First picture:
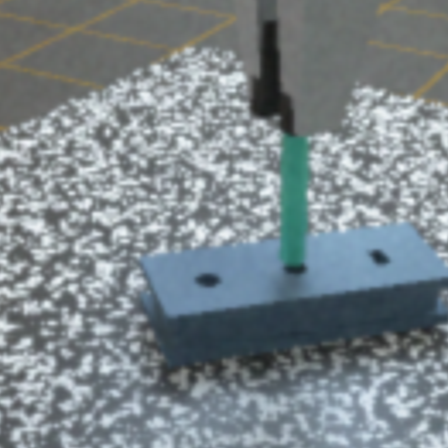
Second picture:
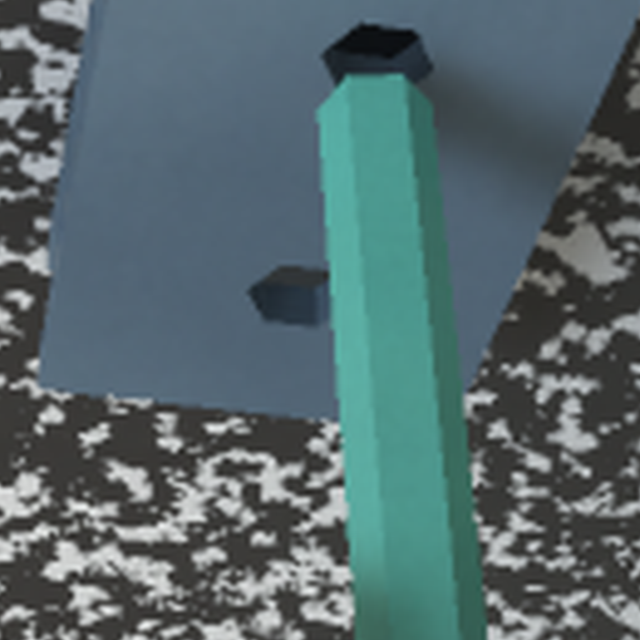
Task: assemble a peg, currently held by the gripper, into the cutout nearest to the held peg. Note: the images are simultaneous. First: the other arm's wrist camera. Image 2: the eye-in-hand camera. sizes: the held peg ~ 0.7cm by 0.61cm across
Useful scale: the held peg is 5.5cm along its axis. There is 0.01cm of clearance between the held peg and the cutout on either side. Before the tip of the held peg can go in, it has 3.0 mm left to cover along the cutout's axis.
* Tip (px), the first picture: (292, 259)
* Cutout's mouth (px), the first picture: (295, 268)
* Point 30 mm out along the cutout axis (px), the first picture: (301, 164)
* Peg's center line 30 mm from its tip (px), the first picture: (295, 157)
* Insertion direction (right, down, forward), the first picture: [-0.03, 0.82, 0.57]
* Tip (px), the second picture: (375, 107)
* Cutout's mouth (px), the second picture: (377, 62)
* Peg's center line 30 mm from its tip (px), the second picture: (412, 533)
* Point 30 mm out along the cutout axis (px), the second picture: (391, 460)
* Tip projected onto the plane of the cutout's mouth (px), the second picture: (373, 72)
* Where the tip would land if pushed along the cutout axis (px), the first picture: (292, 268)

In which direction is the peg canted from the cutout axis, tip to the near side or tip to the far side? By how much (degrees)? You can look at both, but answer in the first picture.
Far side, 4°

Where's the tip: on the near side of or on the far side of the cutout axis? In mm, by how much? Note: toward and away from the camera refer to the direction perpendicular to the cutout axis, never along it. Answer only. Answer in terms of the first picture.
0 mm

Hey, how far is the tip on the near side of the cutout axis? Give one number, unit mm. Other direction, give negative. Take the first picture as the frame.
0

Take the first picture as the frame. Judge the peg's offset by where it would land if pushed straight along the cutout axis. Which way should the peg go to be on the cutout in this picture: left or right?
right

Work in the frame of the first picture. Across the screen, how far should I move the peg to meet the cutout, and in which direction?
1 mm to the right

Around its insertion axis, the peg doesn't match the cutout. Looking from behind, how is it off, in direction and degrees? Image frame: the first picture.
Counter-clockwise by 13°

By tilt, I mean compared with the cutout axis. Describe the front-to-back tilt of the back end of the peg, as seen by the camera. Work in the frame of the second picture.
Leaning away from the camera

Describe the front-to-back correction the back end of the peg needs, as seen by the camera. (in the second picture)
Leaning toward the camera
